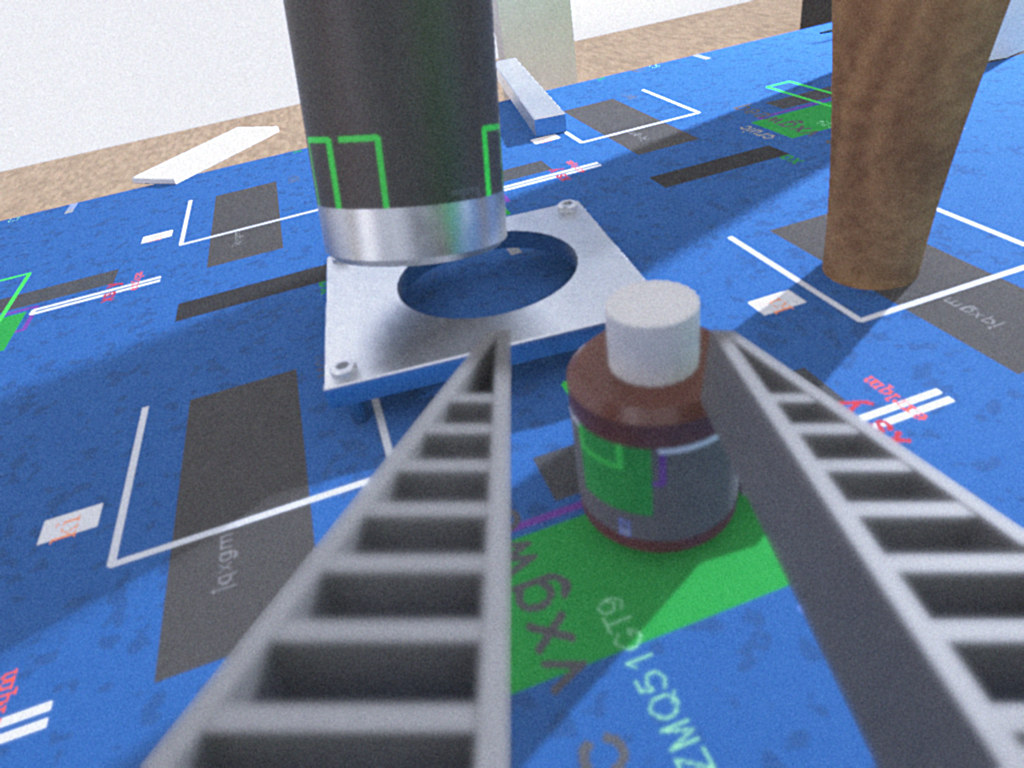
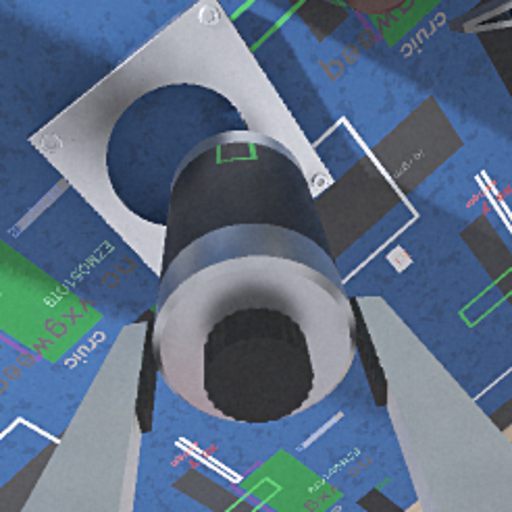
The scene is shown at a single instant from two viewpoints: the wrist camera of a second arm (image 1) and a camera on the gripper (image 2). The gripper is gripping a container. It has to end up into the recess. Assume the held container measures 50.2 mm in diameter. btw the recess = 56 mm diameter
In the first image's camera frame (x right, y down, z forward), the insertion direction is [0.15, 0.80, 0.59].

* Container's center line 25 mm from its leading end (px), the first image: [407, 153]

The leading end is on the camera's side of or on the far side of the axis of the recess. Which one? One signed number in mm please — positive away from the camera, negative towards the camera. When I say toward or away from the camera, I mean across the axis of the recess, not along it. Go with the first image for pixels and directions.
-10

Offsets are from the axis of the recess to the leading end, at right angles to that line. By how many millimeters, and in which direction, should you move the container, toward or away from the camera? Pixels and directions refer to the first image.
10 mm away from the camera
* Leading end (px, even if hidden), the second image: [239, 194]

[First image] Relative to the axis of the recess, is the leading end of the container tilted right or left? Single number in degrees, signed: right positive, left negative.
-7
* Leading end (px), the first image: [417, 247]
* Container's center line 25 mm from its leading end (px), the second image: [242, 223]
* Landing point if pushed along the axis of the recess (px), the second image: [227, 179]
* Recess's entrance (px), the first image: [486, 270]
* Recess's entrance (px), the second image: [181, 158]
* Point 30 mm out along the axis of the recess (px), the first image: [468, 174]

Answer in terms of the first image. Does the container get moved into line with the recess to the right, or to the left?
right

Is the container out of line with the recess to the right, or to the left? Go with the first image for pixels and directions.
left

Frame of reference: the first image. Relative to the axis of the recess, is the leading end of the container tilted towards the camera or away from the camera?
Towards
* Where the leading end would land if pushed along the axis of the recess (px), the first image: [430, 297]
